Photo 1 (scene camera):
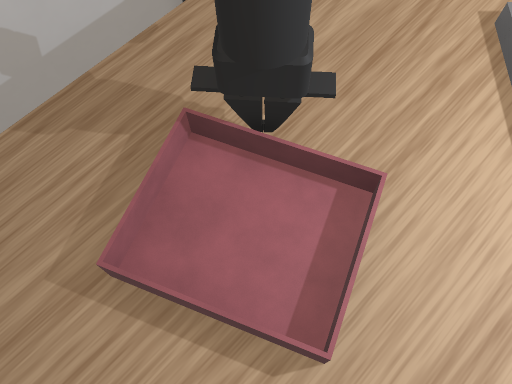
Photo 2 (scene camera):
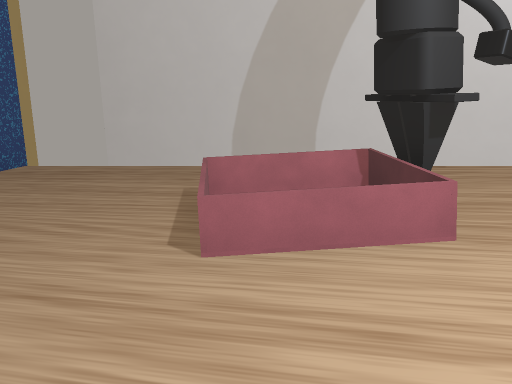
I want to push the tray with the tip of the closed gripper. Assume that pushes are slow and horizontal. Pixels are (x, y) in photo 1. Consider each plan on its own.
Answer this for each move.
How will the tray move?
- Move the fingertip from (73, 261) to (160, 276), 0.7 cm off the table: It slides, and turns counterclockwise by about 15° (seen from above).
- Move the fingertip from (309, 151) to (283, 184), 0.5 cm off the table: It slides along with almost no turn.
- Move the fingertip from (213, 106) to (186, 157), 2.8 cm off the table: It slides, and turns counterclockwise by about 15° (seen from above).
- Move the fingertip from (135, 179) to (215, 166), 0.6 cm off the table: It slides, and turns clockwise by about 20° (seen from above).
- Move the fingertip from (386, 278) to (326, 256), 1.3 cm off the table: It slides along with almost no turn.
